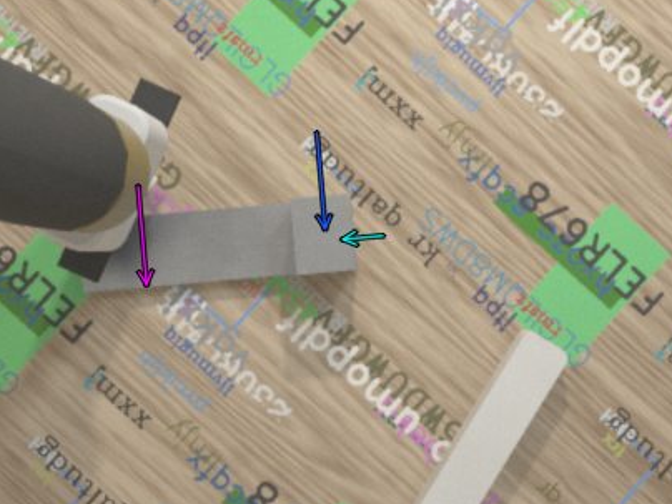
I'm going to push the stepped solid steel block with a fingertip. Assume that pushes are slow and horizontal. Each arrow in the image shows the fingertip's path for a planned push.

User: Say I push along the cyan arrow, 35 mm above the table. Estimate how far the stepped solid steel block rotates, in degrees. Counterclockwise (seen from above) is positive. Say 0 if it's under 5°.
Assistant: 0
